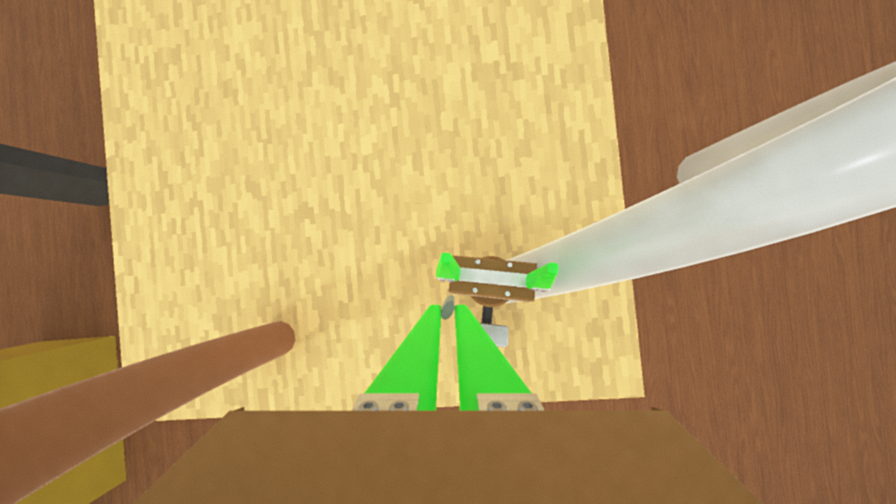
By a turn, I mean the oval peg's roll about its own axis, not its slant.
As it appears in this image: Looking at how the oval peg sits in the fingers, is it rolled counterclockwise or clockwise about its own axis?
clockwise
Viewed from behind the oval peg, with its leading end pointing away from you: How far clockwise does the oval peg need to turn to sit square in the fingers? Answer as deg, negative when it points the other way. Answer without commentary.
-24
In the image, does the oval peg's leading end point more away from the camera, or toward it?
away
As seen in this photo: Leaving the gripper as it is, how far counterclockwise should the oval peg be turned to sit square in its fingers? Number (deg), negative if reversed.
24
